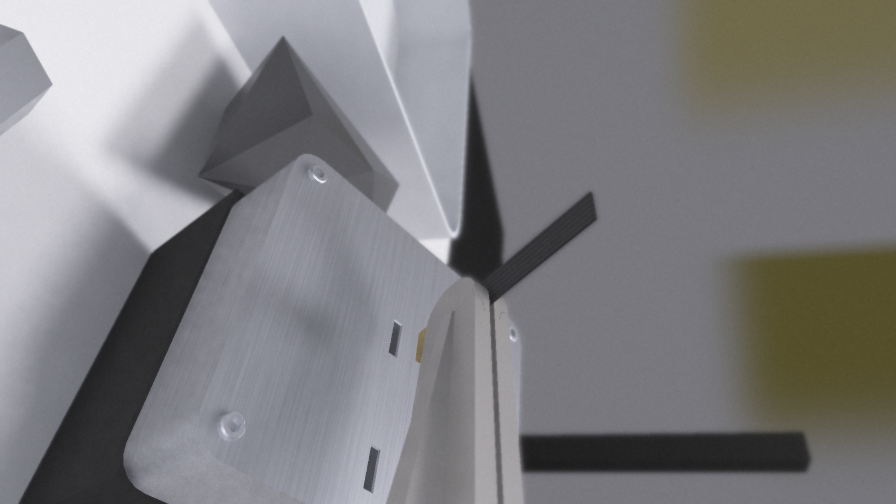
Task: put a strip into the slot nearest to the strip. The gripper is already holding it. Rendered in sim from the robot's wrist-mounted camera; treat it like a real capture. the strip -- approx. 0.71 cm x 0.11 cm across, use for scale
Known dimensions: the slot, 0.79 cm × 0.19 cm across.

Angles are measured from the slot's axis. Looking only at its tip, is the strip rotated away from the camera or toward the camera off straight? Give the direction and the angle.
Away from the camera, 2°

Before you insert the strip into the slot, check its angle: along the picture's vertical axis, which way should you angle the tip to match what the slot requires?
Up

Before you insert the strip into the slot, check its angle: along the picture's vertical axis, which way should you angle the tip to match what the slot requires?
Up

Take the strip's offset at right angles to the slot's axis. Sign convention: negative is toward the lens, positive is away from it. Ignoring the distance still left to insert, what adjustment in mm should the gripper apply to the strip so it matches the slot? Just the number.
6.8

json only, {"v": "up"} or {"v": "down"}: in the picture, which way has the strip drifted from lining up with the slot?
{"v": "down"}

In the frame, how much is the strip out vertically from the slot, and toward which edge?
3.7 mm, toward the bottom edge

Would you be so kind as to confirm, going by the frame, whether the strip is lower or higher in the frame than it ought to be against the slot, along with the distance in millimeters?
Lower, 3.7 mm
